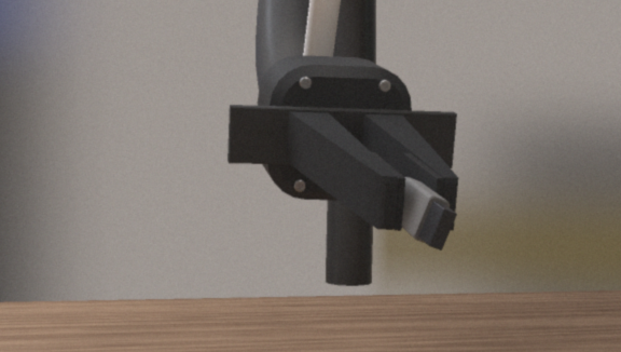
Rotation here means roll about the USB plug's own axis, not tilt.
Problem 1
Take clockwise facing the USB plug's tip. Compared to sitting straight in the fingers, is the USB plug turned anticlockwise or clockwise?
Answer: Clockwise
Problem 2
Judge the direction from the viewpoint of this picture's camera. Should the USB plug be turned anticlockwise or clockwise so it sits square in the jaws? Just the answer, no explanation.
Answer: Anticlockwise
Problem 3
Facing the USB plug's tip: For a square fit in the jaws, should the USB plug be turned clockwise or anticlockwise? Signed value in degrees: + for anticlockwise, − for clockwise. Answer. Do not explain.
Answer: 19.0
